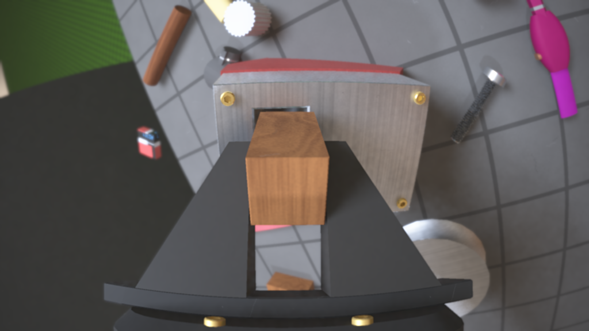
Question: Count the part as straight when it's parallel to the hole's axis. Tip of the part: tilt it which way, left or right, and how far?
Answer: 5° to the left
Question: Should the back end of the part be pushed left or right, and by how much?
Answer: Right, 5°
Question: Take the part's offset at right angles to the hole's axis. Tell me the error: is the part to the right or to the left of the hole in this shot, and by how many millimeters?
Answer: To the right, 2.1 millimeters
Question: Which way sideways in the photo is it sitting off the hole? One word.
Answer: right
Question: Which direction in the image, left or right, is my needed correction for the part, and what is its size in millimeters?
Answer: Left, 2.1 mm
